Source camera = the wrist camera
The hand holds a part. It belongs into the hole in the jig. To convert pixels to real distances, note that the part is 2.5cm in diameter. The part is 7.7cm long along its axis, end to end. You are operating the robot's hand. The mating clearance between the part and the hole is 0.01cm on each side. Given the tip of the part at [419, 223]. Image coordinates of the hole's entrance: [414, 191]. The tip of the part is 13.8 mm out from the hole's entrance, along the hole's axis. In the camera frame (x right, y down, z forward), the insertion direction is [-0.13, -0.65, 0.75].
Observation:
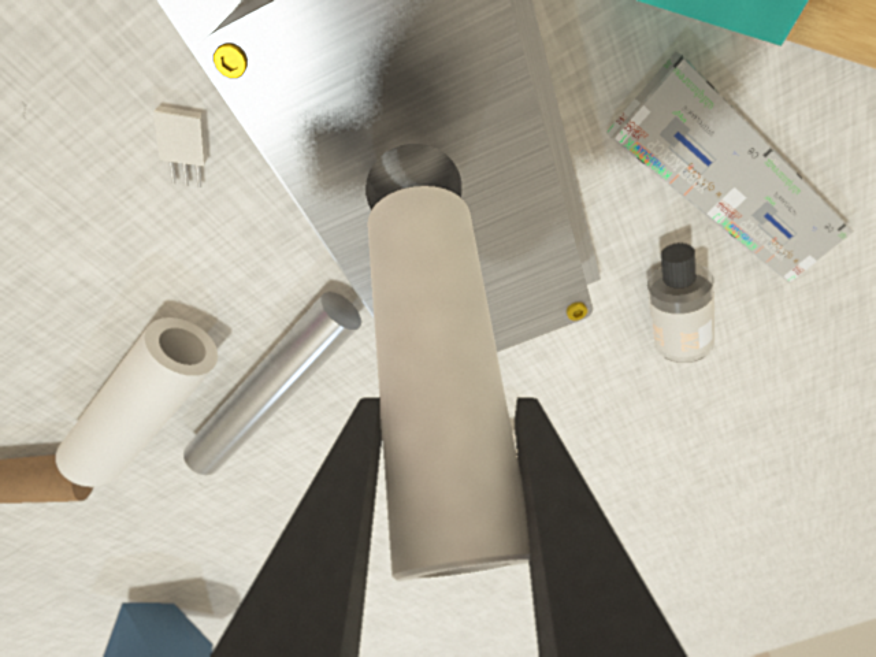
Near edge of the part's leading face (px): [411, 187]
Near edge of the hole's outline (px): [405, 144]
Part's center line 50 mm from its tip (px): [445, 420]
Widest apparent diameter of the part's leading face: 103 px
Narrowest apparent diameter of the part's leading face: 68 px
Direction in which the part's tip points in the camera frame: [-0.13, -0.87, 0.48]
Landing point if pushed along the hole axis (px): [414, 197]
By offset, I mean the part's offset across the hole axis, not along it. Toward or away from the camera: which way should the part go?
Toward the camera
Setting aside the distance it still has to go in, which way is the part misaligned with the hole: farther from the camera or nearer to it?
Farther
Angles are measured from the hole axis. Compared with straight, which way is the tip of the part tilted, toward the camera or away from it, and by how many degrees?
Toward the camera, 20°
